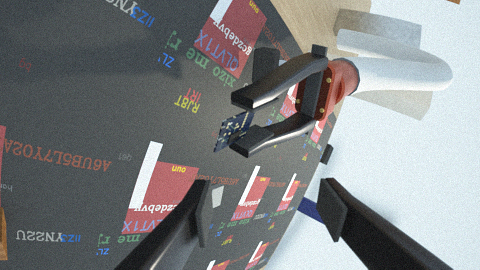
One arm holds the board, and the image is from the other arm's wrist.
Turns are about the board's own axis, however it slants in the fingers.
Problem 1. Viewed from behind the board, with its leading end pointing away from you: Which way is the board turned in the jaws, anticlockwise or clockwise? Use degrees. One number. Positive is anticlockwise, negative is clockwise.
18
